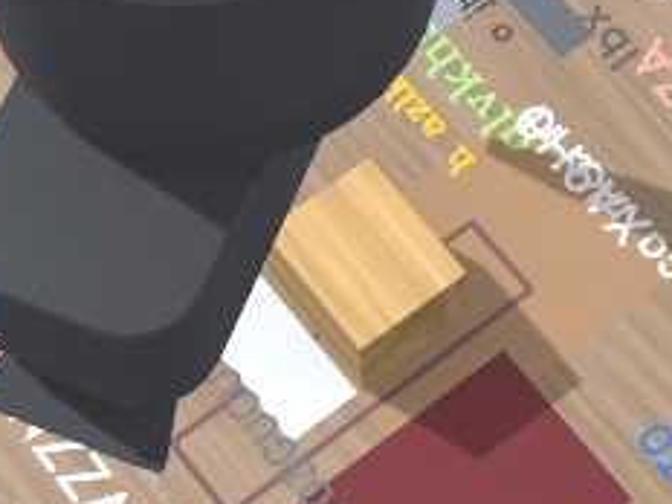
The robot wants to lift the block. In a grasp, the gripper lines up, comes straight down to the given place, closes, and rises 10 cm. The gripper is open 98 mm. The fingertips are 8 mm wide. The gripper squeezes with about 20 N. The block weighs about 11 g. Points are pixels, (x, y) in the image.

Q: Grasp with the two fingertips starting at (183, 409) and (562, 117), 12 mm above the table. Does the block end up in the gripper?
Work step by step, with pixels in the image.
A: Way in: clear.
The fingers overlap it by 10 mm from their tips.
Width at the pads: 26 mm
Once gripped, the pads press on it head-on.
Weight: about 11 g
Center of mass: (365, 273), 0 mm horizontally from the middle of where it's gripped
The pads can hold that.
Answer: Yes.
